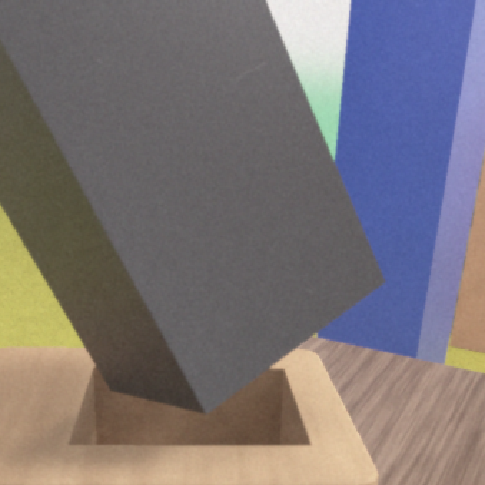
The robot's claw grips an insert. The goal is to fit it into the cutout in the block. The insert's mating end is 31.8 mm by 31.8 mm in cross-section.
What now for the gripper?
Swing the insert's tail end 28 deg right, pivoting on its tip. Twist it 30 deg clockwise, as seen from its tail end. Move the insert 7 mm left and 1 mm farther from the camera. Then guide it straight in.
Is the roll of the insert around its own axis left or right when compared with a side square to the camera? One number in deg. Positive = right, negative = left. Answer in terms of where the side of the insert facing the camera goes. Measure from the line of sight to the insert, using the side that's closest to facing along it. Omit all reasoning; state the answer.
26
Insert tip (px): (238,340)
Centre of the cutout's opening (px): (189,401)
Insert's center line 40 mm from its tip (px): (101,73)
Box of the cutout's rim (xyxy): [68, 367, 311, 445]
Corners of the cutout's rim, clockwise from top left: (93,367), (283,368), (311,445), (68,445)
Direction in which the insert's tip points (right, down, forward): [0.45, 0.82, 0.35]
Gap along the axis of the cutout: 10 mm
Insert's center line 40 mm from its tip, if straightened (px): (247,36)
